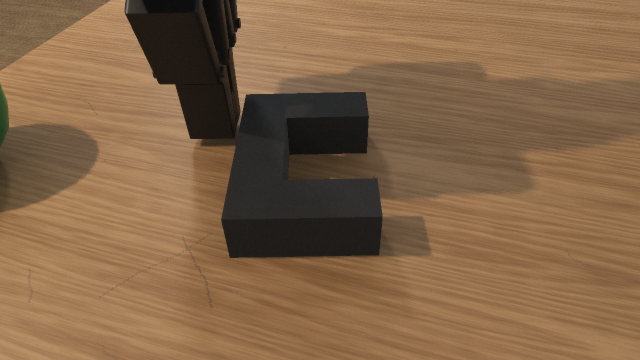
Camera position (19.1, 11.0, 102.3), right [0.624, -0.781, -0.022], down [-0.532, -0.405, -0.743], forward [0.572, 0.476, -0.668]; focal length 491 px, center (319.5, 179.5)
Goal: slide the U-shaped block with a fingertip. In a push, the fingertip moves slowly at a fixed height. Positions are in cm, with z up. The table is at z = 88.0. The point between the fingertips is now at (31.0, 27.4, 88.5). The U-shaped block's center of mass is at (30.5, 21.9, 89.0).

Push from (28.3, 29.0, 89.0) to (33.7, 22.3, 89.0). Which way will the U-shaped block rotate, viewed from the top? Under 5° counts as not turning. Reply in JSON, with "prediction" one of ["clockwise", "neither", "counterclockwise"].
{"prediction": "clockwise"}
